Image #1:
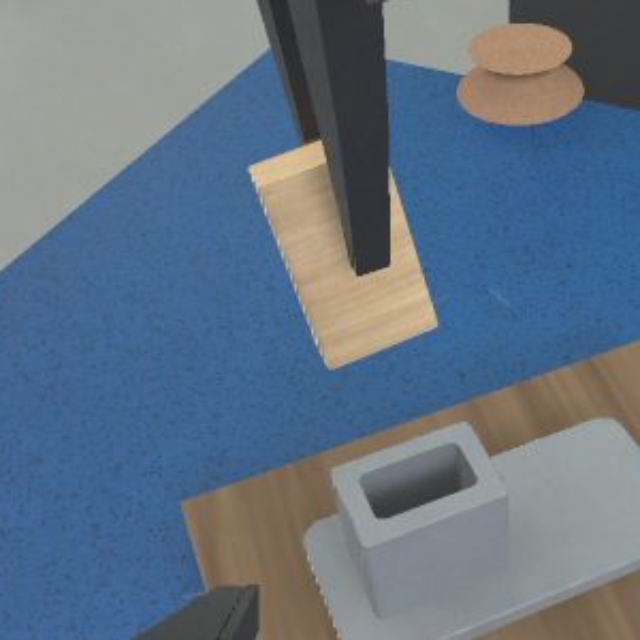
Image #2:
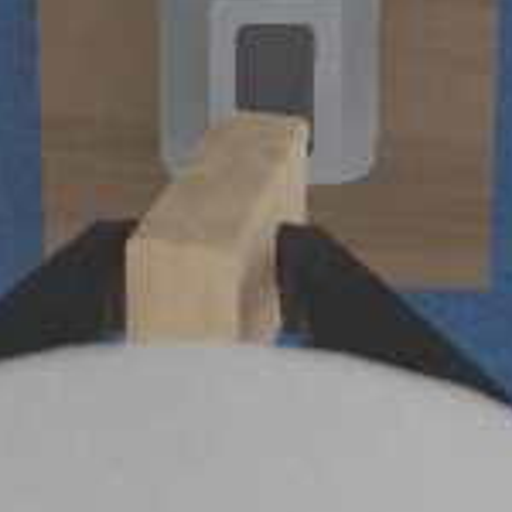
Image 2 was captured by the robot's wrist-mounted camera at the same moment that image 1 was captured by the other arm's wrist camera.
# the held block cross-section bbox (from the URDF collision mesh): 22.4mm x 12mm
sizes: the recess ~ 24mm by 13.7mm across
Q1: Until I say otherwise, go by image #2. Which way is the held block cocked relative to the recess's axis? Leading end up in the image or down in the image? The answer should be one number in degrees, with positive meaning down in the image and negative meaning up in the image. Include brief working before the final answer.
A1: Leading end at (262, 190)
30 mm back along its center line: (201, 305)
If it were straight, that would be at (273, 282)
The difference has a component of 27.8 px down in the image
At about 8.74 px/mm, that's 27.8 / 8.74 = 3.2 mm
Its back end leans asin(3.2 / 30) = 6° that way, so its leading end points up in the image
So: -6

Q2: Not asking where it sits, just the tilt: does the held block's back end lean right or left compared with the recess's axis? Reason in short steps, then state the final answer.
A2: Leading end at (262, 190)
30 mm back along its center line: (201, 305)
If it were straight, that would be at (273, 282)
The difference has a component of 71.4 px left
At about 9.2 px/mm, that's 71.4 / 9.2 = 7.8 mm
Its back end leans asin(7.8 / 30) = 15° that way, so its leading end points right
So: left

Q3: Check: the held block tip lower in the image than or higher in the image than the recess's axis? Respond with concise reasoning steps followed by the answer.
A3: Leading end at (262, 190), recess at (275, 91)
Gap along the axis ≈ 41.8 mm
Pushed straight in, it lands at (253, 111)
Its miss has a component of 19.9 px down in the image
Scale that way ≈ 5.62 px/mm
Offset = 19.9 / 5.62 = 3.5 mm
So: lower
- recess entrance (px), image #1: (418, 479)
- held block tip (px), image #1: (376, 334)
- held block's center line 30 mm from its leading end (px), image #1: (327, 193)
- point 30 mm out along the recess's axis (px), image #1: (406, 384)
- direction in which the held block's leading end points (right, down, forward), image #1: [0.24, 0.81, 0.54]
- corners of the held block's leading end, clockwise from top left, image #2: (220, 108), (308, 118), (303, 271), (218, 259)
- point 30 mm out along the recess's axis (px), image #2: (285, 140)
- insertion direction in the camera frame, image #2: [0.00, -0.14, 0.99]
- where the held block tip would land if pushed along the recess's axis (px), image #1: (396, 472)

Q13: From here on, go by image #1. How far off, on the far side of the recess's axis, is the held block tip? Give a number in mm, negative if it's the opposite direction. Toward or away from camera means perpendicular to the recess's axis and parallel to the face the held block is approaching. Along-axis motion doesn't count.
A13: +2.8
